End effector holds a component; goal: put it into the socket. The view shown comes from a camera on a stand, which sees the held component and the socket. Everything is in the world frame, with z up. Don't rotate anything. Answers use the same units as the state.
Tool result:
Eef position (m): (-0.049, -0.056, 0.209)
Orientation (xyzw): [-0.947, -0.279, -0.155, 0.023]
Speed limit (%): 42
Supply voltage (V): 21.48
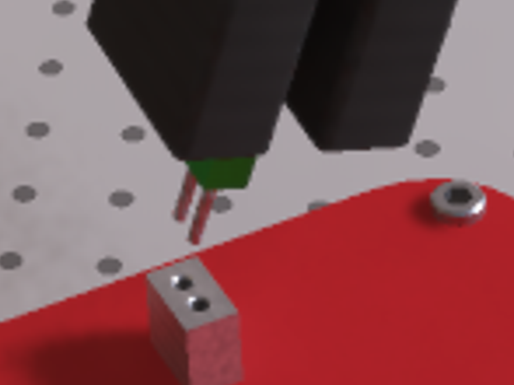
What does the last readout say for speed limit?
42%

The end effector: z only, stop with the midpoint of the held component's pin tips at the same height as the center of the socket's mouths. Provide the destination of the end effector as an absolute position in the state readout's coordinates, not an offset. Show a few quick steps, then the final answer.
Now at (-0.049, -0.056, 0.209)
Move by (0.000, 0.000, -0.006)
x: -0.049 + 0.000 = -0.049
y: -0.056 + 0.000 = -0.056
z: 0.209 - 0.006 = 0.203
Answer: (-0.049, -0.056, 0.203)

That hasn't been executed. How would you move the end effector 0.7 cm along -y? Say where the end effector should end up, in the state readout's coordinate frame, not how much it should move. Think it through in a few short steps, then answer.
Now at (-0.049, -0.056, 0.209)
Move by (0.000, -0.007, 0.000)
x: -0.049 + 0.000 = -0.049
y: -0.056 - 0.007 = -0.063
z: 0.209 + 0.000 = 0.209
Answer: (-0.049, -0.063, 0.209)
